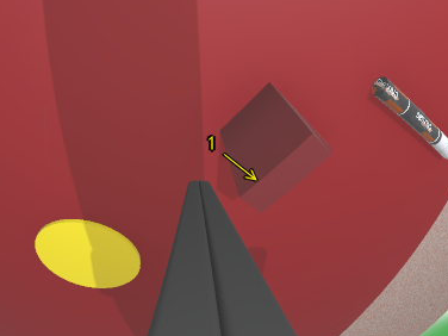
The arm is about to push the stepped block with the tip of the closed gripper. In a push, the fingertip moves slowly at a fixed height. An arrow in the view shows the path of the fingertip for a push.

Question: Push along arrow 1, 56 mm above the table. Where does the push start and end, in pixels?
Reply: From (224, 154) to (255, 179)

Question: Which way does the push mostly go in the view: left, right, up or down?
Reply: right

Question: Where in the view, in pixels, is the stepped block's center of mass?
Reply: (275, 143)

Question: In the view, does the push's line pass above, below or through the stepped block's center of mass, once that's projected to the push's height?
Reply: Below it

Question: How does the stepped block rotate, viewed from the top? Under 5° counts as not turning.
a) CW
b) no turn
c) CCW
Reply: c
